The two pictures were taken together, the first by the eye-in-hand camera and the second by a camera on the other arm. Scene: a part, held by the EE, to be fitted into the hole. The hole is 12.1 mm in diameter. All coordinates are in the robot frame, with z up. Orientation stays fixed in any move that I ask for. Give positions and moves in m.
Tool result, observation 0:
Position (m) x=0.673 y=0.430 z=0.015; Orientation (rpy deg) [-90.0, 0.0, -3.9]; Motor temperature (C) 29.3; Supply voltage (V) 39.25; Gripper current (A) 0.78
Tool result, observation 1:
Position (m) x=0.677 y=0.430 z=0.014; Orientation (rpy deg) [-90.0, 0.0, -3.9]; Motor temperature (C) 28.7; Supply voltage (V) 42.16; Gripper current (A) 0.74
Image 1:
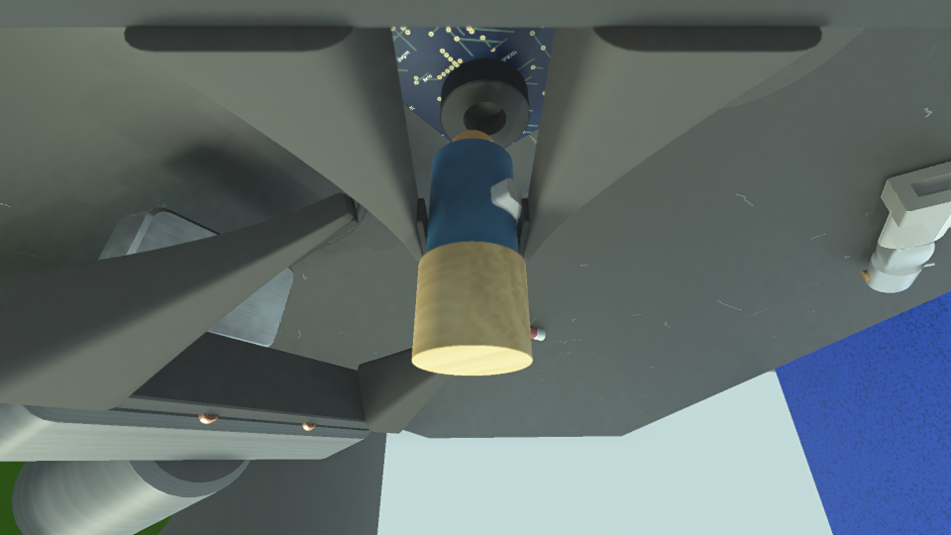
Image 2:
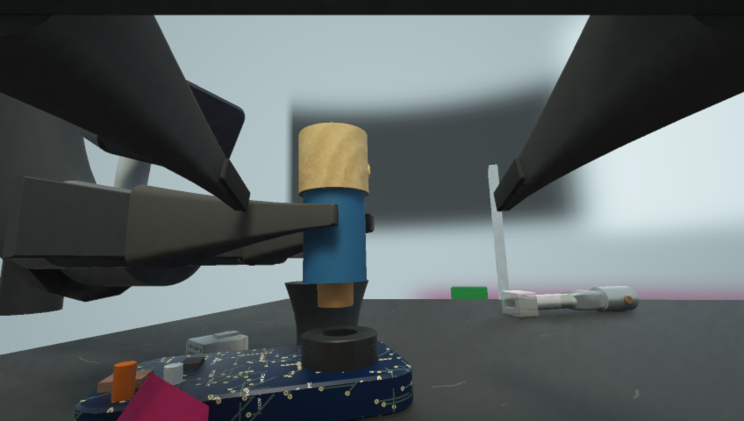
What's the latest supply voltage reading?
42.16 V
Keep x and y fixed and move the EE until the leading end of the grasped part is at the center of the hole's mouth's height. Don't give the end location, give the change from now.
x=0.000 y=0.000 z=-0.009
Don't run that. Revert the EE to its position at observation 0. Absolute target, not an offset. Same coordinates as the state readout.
x=0.673 y=0.430 z=0.015
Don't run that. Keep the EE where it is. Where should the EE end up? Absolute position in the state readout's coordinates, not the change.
x=0.677 y=0.430 z=0.014
